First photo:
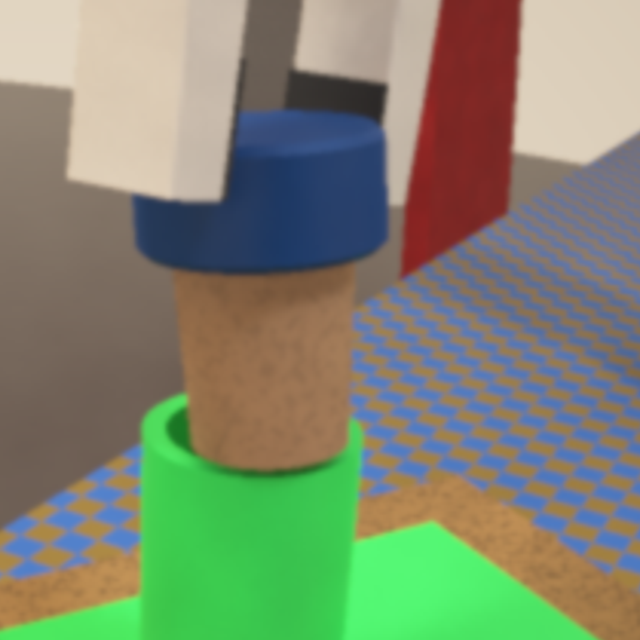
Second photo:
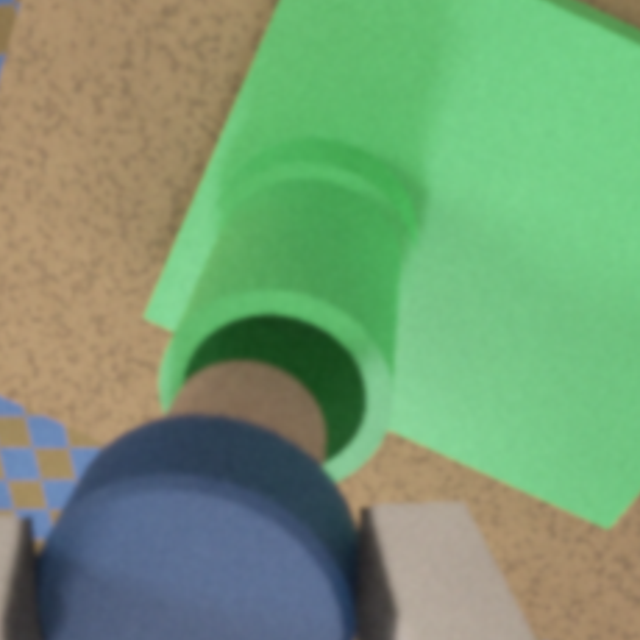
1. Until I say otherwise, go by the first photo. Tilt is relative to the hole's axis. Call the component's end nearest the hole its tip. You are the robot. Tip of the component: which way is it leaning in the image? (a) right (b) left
a
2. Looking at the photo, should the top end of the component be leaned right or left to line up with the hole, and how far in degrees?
Right, 4°
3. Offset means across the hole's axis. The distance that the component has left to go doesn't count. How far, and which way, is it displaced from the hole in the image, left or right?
2 mm right
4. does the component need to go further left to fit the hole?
yes
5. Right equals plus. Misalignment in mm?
2 mm
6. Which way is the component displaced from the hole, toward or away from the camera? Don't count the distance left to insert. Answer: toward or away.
toward
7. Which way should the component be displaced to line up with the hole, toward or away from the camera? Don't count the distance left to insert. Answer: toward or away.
away
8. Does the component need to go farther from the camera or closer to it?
Farther from the camera, by 5 mm.
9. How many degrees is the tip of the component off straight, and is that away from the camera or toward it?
4°, toward the camera
